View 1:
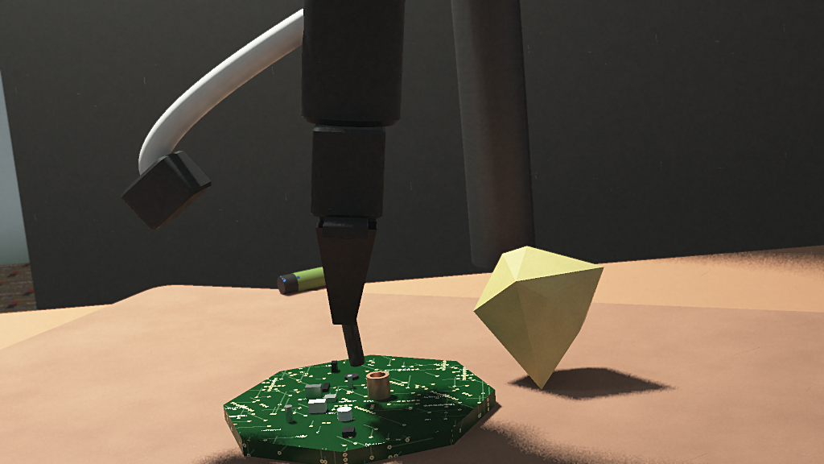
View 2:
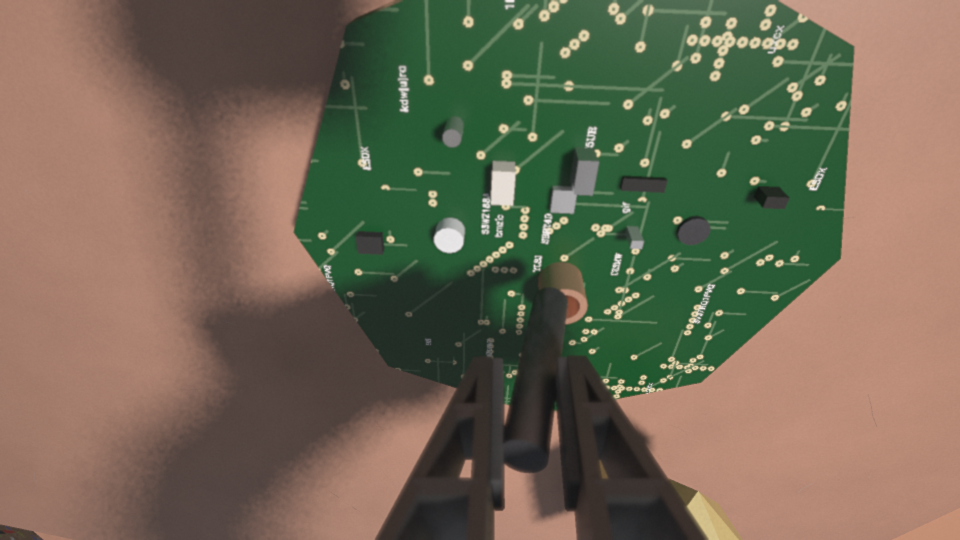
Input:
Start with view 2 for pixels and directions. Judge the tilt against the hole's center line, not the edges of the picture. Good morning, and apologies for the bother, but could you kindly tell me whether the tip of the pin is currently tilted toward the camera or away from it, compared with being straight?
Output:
Away
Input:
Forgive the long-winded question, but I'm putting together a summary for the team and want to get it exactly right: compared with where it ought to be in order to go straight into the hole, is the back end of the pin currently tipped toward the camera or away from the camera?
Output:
Toward
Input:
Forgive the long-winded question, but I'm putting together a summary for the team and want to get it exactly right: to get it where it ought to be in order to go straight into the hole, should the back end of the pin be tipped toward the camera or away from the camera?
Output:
Away
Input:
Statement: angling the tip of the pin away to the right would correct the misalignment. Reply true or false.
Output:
false
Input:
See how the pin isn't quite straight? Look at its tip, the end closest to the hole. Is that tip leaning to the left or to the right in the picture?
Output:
Right
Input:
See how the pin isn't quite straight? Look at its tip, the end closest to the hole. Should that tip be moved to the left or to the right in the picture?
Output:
Left
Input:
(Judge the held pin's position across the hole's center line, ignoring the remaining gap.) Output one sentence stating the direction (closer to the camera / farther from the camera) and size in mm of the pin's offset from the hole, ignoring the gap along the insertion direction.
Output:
The pin is 9.9 mm closer to the camera.
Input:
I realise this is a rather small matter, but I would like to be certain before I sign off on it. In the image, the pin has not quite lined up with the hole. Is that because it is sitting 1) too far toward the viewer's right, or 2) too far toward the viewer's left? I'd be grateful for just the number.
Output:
2
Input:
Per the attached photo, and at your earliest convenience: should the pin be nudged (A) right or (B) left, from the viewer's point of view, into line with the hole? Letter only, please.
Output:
A
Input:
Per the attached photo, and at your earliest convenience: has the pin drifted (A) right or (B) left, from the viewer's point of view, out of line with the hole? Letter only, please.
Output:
B
